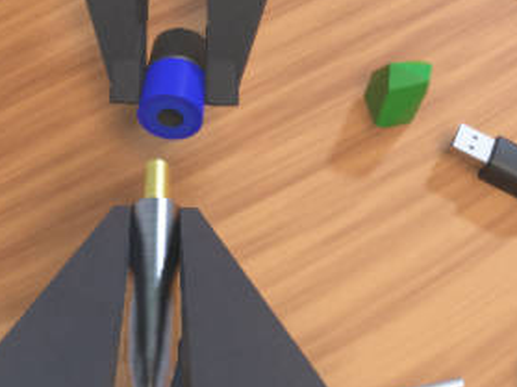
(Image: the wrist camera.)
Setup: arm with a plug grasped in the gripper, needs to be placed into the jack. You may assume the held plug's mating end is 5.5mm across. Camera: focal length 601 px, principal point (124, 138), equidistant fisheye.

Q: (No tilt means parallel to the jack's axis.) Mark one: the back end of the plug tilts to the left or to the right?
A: right

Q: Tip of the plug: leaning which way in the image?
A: Left

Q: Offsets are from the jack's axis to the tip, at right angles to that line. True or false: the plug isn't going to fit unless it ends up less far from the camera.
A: True

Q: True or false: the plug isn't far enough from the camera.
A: False

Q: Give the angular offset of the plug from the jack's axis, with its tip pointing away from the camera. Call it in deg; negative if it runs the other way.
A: -5

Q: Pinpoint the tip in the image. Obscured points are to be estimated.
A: (157, 164)

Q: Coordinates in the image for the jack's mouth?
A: (170, 118)

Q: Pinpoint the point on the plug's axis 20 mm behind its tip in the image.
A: (154, 248)

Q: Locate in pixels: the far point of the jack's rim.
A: (168, 127)

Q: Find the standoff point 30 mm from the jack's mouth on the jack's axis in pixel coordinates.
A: (149, 230)

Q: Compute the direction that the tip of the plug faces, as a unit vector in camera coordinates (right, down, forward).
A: [0.05, -0.82, 0.57]

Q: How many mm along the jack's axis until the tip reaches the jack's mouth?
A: 11.6 mm

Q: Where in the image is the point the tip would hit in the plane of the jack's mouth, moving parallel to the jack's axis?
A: (164, 124)

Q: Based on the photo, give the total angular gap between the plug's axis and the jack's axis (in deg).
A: 9
